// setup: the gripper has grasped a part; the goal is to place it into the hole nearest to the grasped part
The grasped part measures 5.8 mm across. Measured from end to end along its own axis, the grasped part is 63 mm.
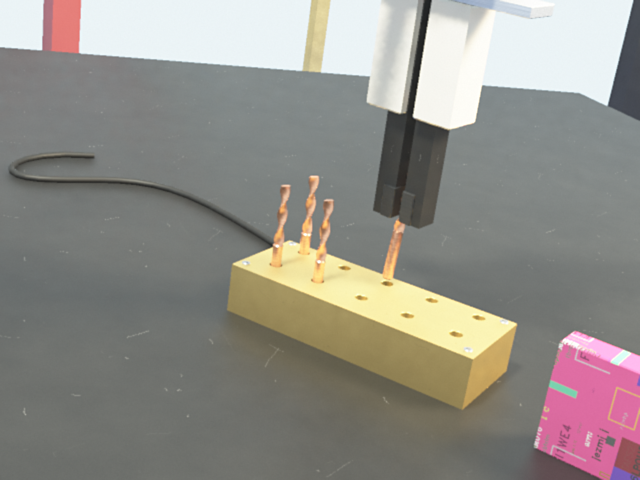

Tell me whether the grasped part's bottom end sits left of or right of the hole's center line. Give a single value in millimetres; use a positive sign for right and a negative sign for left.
-0.5
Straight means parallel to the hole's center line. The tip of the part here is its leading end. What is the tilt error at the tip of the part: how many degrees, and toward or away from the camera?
6° toward the camera
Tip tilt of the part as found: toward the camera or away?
As found, the tip is tilted 6° toward the camera.
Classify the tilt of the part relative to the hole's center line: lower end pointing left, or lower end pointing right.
Left
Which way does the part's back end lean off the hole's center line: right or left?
Right
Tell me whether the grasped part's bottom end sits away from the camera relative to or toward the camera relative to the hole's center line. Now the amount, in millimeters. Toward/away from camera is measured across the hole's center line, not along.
0.7 mm toward
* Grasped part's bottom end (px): [387, 278]
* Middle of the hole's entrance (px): [386, 283]
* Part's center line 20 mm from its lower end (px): [395, 244]
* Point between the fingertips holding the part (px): [402, 216]
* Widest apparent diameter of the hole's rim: 13 px
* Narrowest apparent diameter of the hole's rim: 5 px
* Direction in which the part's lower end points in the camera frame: [-0.21, 0.94, 0.26]
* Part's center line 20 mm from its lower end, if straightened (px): [392, 245]
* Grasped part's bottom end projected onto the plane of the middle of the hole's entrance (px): [386, 283]
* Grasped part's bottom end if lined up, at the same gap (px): [387, 277]
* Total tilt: 7 degrees
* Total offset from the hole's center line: 0.9 mm
